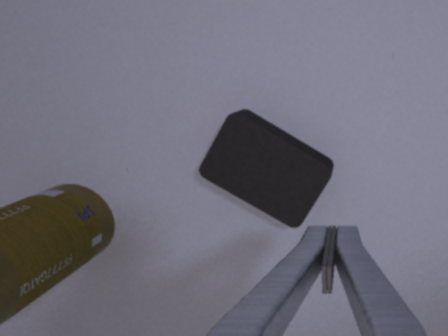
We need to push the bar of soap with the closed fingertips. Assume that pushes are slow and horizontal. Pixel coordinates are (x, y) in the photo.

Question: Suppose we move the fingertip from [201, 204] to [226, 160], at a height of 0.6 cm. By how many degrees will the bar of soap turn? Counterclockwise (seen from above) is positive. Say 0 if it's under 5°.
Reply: -22
